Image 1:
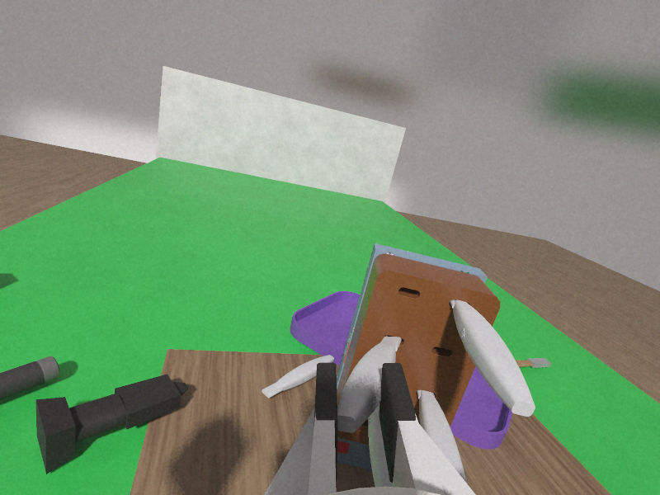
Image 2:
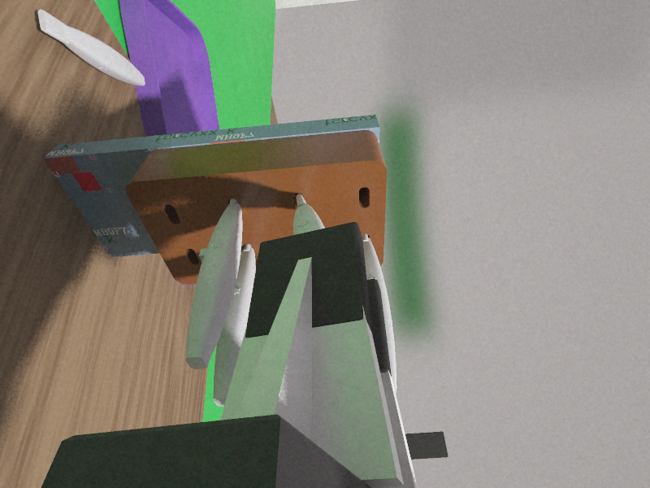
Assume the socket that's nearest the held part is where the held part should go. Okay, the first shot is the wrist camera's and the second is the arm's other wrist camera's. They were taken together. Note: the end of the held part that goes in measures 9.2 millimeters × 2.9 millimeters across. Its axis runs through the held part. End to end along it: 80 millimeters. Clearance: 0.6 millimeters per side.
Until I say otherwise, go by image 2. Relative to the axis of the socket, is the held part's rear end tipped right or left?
Right
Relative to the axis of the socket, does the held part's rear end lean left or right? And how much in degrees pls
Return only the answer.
Right, 5°
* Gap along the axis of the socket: 2.0 mm
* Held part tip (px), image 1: [392, 339]
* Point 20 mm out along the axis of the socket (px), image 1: [398, 364]
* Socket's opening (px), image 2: [299, 203]
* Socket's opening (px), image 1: [393, 340]
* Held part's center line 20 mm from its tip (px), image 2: [307, 220]
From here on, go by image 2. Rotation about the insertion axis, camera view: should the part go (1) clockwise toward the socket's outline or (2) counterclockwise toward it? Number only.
1
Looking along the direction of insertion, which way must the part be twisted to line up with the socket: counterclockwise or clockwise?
clockwise
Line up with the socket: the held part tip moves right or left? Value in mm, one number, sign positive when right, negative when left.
-1.4
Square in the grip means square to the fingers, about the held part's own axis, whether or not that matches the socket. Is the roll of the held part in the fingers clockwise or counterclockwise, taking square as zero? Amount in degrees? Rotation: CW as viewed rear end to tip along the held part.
Counterclockwise, 4°
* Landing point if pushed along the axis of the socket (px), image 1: [392, 337]
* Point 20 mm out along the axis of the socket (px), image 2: [298, 235]
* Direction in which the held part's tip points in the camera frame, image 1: [0.33, -0.07, 0.94]
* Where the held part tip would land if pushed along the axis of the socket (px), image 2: [302, 200]
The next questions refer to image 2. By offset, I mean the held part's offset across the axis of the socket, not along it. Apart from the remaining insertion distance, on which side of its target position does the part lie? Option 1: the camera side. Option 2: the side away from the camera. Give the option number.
1
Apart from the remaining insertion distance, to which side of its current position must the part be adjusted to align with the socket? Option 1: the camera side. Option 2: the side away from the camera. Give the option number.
2
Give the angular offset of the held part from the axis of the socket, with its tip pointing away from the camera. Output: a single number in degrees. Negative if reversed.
20
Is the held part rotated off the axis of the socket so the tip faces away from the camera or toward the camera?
Away
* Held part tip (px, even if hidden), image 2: [302, 203]
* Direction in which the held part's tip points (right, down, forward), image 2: [-0.14, -0.40, 0.91]
